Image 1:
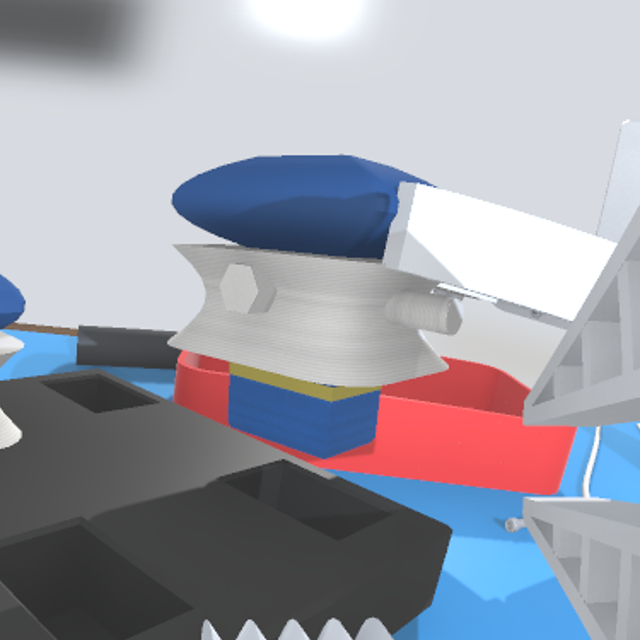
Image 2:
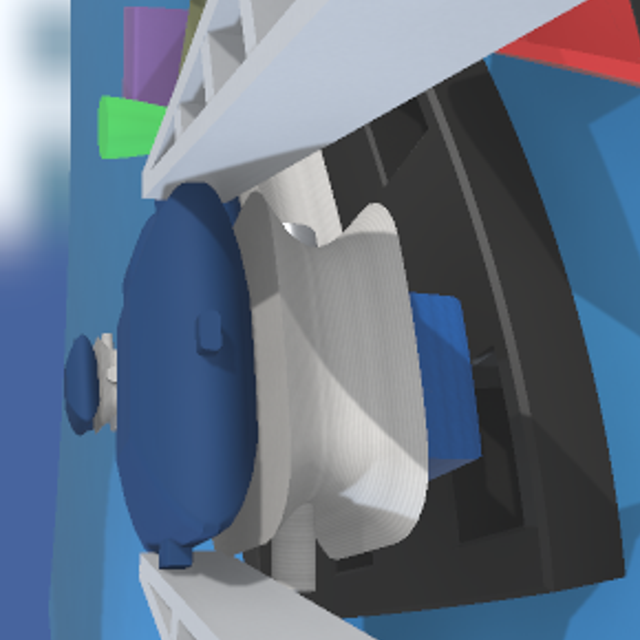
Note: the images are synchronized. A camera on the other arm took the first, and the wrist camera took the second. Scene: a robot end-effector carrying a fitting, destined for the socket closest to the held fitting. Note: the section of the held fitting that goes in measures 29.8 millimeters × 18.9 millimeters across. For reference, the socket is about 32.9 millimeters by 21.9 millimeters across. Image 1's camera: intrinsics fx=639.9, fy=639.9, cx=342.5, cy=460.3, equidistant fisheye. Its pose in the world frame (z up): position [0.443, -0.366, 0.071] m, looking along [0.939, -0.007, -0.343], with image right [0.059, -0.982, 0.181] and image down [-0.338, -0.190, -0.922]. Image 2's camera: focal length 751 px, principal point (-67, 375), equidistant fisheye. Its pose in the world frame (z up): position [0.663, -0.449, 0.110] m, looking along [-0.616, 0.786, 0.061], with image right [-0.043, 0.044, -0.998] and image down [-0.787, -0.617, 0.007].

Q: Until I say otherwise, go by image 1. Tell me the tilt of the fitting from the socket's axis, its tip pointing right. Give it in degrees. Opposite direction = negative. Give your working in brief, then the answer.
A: Tip at (300, 434)
50 mm back along its center line: (318, 219)
If it were straight, that would be at (338, 221)
The difference has a component of 19.9 px left
At about 4.56 px/mm, that's 19.9 / 4.56 = 4.4 mm
Its rear end leans asin(4.4 / 50) = 5° that way, so its tip points right
So: 5
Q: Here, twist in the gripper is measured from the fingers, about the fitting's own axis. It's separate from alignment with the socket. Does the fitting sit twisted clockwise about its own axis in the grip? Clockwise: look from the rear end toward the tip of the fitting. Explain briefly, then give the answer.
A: Across its tip, its midline runs from (256, 420) to (348, 450)
Square in the fingers, that would run from (271, 417) to (333, 454)
So it's rolled about 19° counterclockwise
So: No
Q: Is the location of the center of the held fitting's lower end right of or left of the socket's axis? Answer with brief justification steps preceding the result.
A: Tip at (300, 434), socket at (307, 494)
Gap along the axis ≈ 9.9 mm
Pushed straight in, it lands at (293, 473)
Its miss has a component of 17.2 px left
Scale that way ≈ 4.3 px/mm
Offset = 17.2 / 4.3 = 4.0 mm
So: Left
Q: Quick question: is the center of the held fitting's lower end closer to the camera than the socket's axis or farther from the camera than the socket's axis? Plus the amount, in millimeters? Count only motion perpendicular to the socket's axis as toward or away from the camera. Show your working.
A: Image 1: tip at (300, 434), socket at (307, 494)
Image 2: tip at (448, 392), socket at (475, 451)
Let g be the gap along the axis, d the offset away from image 1's camera, and s the offset to the right in image 1
s ≈ -4.0 mm
In image 1 it looks 13.6 mm out along the axis: 0.92 g + 0.4 d + 0.01 s = 13.6
In image 2 it looks 5.0 mm out along the axis: 0.79 g - 0.41 d - 0.46 s = 5.0
Solving: g = 9.9 mm, d = 11.4 mm
So: Farther, 11.4 mm
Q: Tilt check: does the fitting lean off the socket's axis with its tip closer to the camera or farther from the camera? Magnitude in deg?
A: 0 degrees
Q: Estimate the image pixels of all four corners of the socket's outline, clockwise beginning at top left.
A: (221, 478), (284, 460), (393, 510), (336, 537)
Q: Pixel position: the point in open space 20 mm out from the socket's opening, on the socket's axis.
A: (322, 410)
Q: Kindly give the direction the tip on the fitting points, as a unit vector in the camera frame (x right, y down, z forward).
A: [-0.09, 0.94, 0.34]
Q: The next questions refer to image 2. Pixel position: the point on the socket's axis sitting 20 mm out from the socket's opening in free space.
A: (395, 456)
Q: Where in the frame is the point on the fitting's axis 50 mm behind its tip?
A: (198, 379)
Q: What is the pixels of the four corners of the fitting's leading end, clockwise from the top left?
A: (417, 338), (460, 302), (481, 455), (432, 478)
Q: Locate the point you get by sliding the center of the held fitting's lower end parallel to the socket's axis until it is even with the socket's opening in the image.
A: (486, 391)
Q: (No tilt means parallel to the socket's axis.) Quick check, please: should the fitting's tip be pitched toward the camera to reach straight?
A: No
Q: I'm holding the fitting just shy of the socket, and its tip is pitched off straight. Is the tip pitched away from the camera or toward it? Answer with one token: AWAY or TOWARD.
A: TOWARD
